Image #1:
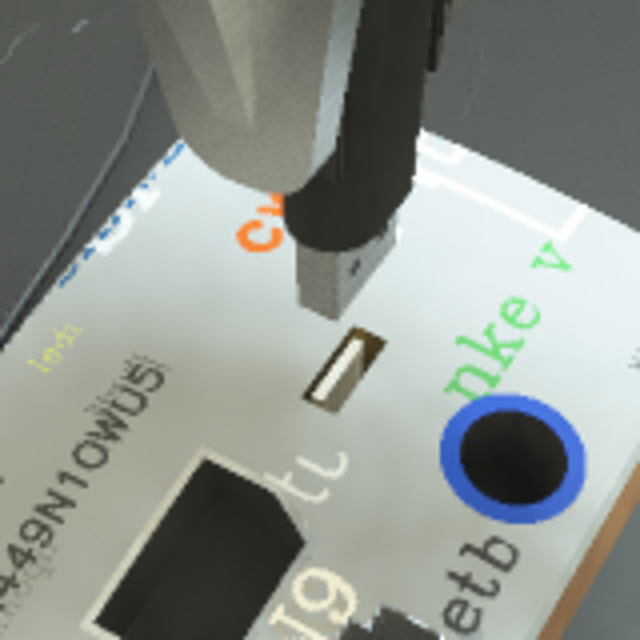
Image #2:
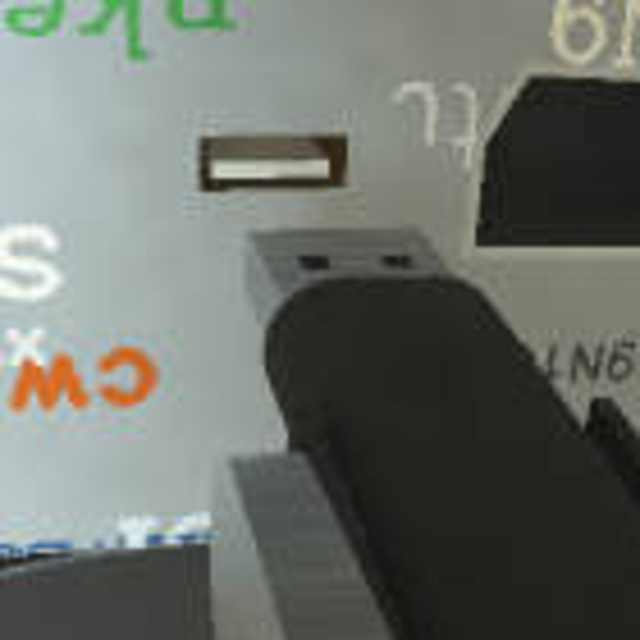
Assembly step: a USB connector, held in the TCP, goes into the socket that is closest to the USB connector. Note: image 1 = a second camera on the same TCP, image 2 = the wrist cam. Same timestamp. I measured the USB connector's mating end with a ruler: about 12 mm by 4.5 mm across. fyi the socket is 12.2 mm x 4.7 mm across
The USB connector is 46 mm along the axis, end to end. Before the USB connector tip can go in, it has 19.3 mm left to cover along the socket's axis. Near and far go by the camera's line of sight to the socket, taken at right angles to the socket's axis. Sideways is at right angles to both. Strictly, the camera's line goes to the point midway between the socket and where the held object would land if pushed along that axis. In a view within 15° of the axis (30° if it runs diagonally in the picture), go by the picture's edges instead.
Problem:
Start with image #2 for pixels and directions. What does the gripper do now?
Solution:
It's lined up and straight, so push it straight in.
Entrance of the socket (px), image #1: (344, 369)
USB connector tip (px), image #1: (347, 274)
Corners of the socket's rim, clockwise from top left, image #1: (353, 324), (388, 341), (335, 416), (299, 398)
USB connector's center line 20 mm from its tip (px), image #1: (350, 143)
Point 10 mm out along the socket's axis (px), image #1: (346, 323)
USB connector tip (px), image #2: (332, 257)
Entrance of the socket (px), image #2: (273, 162)
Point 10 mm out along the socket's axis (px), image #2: (301, 207)
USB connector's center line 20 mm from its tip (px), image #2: (420, 411)
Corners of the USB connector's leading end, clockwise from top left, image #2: (245, 229), (419, 225), (414, 286), (243, 291)
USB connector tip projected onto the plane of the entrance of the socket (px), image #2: (273, 162)
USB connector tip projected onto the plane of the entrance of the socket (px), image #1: (344, 369)
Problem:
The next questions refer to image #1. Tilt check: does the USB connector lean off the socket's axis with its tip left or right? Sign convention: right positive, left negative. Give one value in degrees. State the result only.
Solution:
0
